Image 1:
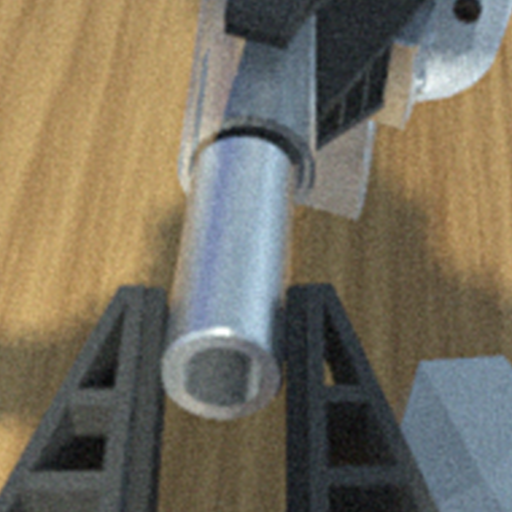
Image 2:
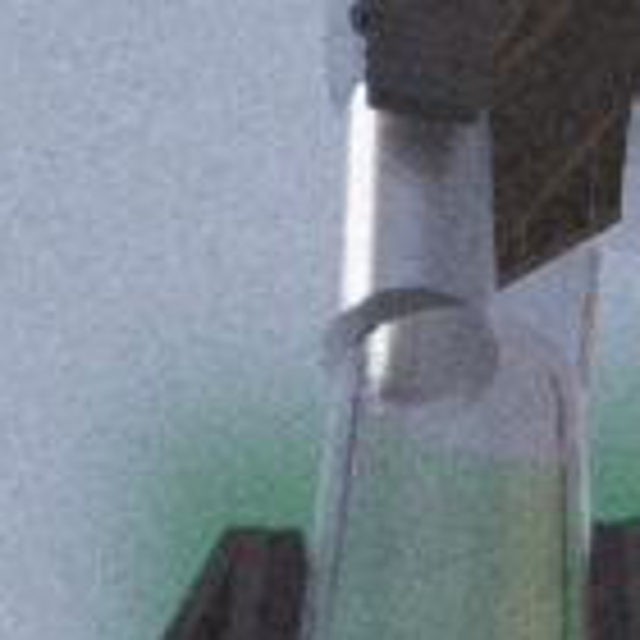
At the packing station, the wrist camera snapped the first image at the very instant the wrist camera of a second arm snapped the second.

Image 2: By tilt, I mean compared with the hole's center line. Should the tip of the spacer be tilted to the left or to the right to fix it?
The tip should be tilted to the left.
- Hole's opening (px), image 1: [246, 170]
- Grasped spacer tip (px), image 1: [243, 178]
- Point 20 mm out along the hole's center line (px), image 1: [238, 293]
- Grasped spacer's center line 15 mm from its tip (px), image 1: [233, 269]
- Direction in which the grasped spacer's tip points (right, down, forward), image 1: [0.00, -0.50, 0.86]
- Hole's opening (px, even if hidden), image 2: [458, 412]
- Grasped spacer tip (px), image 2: [410, 358]
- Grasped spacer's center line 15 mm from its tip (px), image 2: [413, 233]
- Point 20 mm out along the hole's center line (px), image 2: [467, 245]
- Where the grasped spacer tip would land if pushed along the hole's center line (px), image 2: [405, 409]
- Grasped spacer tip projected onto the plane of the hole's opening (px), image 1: [245, 148]
